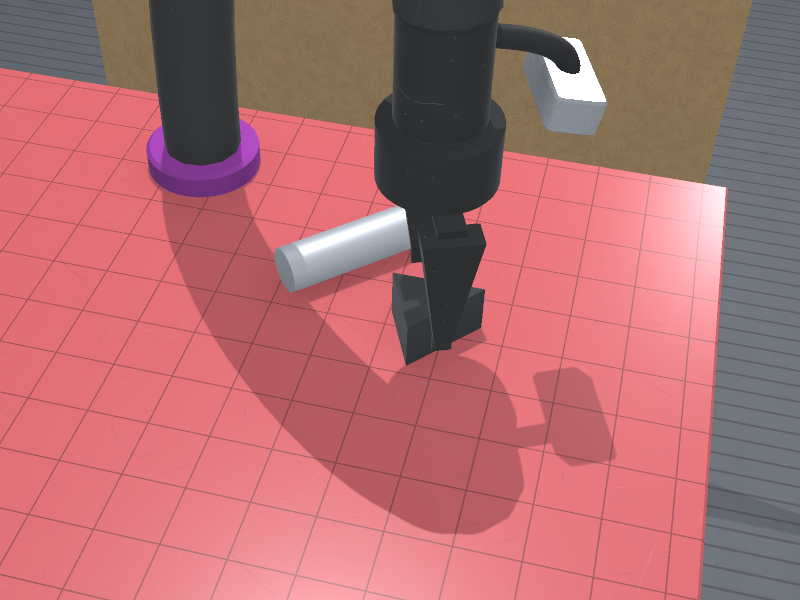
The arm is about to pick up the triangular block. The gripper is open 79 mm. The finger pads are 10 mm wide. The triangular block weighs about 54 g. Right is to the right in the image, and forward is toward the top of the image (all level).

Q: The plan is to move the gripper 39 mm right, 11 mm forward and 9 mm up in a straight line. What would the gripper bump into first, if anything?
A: Nothing
